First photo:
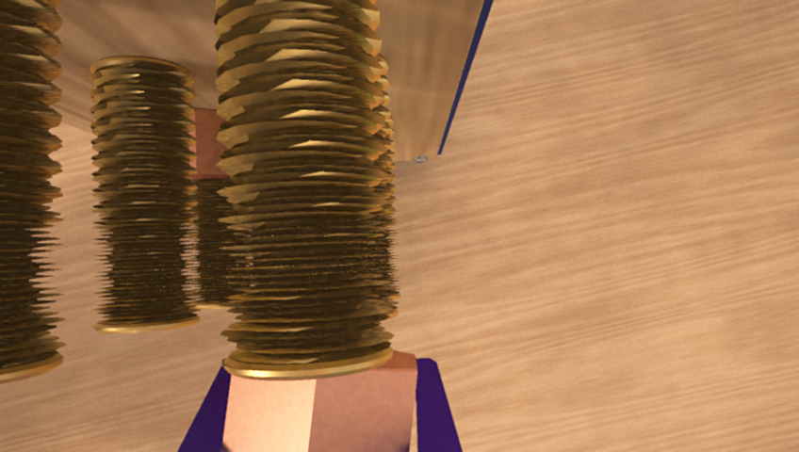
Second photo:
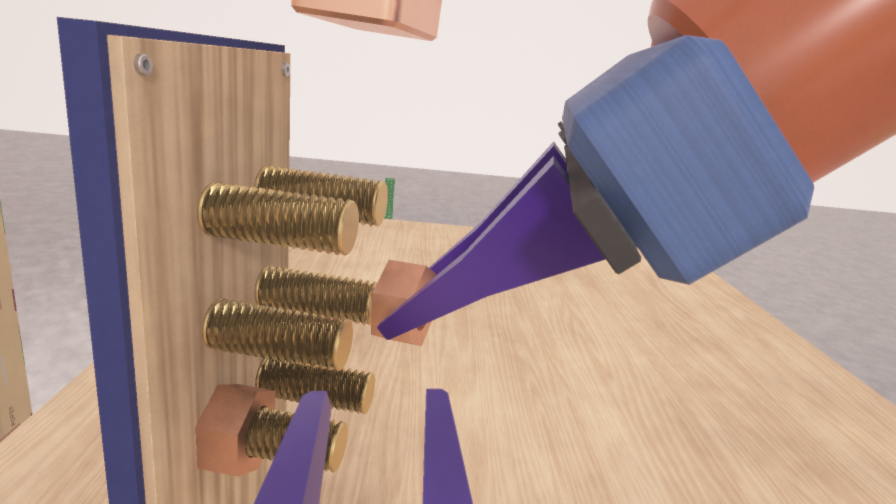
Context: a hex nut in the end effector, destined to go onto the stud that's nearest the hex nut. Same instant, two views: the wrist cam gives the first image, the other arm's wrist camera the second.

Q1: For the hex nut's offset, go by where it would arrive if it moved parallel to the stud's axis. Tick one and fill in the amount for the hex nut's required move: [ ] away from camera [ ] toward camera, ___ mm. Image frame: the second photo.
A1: Away from camera, 4 mm

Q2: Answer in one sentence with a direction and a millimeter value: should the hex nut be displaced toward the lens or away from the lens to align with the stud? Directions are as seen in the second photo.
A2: It should be displaced 4 mm away from the lens.

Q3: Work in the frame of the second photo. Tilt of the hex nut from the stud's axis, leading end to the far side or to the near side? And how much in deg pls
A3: far side, 8.6°

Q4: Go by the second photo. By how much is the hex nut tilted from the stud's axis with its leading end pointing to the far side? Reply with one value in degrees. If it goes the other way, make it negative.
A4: 8.6

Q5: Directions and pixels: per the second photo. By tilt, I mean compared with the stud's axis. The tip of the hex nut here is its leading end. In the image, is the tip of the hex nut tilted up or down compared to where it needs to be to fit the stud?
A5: up

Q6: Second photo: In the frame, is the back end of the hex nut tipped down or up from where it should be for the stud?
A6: down

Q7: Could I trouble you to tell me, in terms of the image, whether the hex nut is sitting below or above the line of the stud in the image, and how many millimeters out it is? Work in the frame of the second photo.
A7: Above, 2 mm
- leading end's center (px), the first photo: (333, 351)
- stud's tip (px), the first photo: (350, 318)
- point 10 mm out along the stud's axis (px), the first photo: (352, 382)
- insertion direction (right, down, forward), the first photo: [-0.04, -1.00, 0.05]
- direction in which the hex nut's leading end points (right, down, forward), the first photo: [0.10, -0.99, 0.09]
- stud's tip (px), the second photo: (375, 304)
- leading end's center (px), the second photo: (386, 300)
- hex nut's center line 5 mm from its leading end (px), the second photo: (400, 302)
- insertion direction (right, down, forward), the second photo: [-0.98, -0.14, 0.12]
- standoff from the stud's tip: 5 mm
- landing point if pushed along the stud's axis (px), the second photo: (373, 298)
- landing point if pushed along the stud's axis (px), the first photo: (331, 321)
